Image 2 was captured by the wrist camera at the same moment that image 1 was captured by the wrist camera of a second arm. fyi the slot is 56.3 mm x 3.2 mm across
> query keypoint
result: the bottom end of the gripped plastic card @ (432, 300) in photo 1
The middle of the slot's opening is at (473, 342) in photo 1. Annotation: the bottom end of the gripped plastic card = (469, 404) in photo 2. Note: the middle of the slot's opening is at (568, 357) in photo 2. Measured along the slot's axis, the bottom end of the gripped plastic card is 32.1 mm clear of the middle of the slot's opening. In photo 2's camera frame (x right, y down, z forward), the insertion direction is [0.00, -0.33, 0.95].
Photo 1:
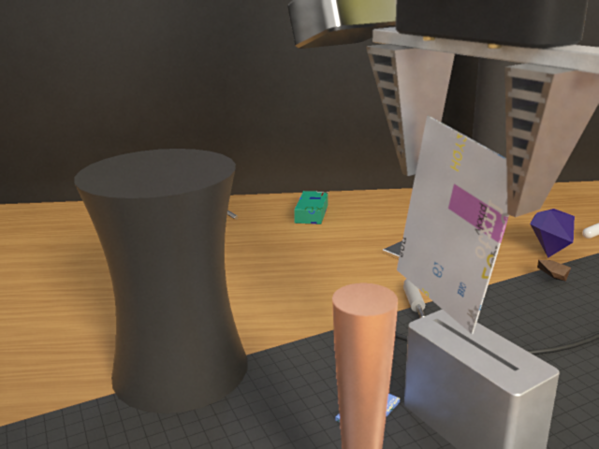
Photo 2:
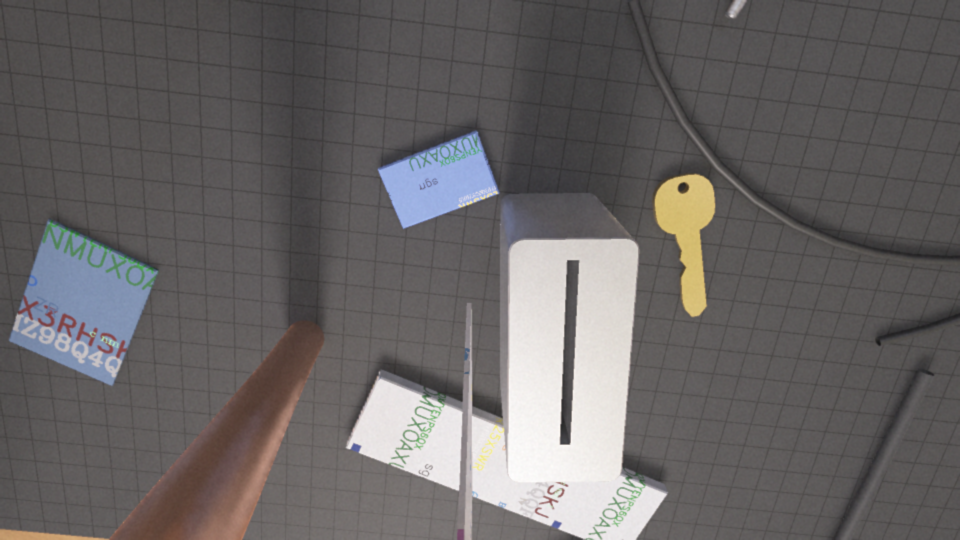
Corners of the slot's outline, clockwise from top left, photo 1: (432, 320), (437, 318), (519, 368), (515, 371)
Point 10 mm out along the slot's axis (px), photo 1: (475, 326)
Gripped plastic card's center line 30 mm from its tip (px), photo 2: (466, 523)
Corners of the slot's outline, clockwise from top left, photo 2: (566, 259), (579, 259), (570, 444), (559, 445)
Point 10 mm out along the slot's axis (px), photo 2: (574, 375)
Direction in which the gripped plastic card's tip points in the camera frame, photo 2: [0.01, -0.50, 0.86]
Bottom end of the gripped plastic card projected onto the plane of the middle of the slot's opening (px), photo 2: (471, 340)
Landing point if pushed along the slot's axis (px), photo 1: (428, 355)

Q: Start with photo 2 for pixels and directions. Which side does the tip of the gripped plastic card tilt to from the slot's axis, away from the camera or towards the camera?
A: Towards

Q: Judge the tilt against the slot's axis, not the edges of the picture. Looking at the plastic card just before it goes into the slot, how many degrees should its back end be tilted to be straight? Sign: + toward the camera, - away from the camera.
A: +11°

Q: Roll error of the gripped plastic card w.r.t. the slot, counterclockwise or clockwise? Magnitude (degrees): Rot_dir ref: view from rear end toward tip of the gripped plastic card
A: Clockwise, 1°

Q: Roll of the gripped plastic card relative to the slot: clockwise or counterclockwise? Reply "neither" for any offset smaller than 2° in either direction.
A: neither

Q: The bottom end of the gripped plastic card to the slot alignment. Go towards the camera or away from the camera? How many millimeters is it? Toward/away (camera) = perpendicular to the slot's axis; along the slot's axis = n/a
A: Away, 9.4 mm

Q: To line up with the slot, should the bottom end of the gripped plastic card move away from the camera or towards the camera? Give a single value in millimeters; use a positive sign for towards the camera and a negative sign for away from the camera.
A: -9.4

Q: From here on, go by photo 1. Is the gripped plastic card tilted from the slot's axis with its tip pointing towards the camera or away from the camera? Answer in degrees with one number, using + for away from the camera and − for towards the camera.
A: 8

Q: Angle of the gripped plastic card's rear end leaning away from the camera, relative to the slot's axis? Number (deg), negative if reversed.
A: -8
